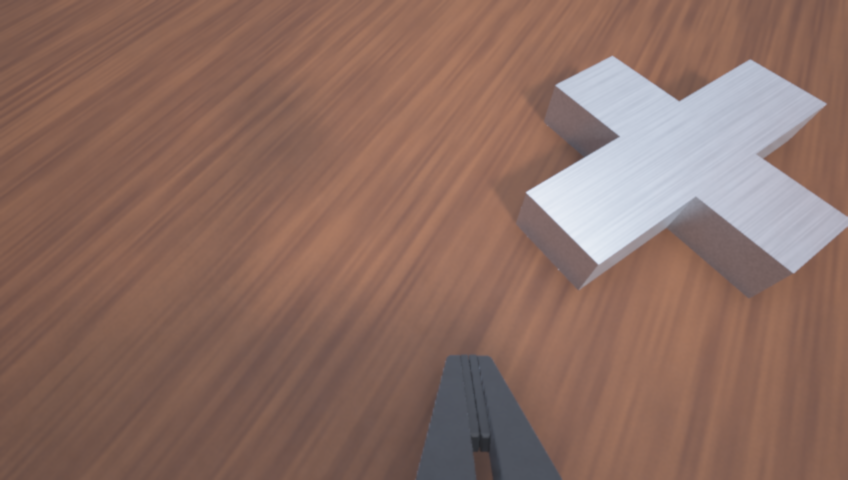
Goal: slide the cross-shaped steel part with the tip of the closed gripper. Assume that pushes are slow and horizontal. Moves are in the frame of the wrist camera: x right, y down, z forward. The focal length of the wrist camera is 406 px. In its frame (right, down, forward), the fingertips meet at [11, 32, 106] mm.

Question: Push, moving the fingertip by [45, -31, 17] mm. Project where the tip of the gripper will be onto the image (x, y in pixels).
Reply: [609, 243]

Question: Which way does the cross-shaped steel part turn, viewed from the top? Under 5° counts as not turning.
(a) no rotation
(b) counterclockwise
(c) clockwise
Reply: a
